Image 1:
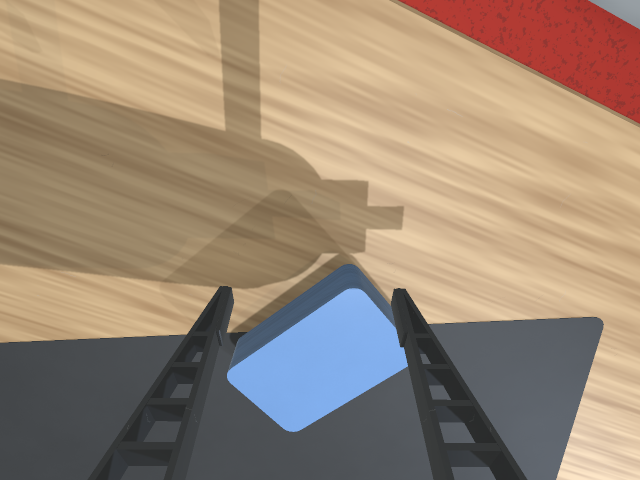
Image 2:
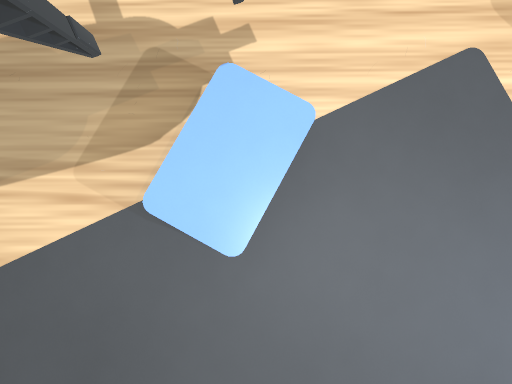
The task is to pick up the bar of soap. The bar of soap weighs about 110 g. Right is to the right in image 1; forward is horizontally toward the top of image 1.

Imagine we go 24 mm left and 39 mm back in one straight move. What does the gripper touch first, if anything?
Nothing
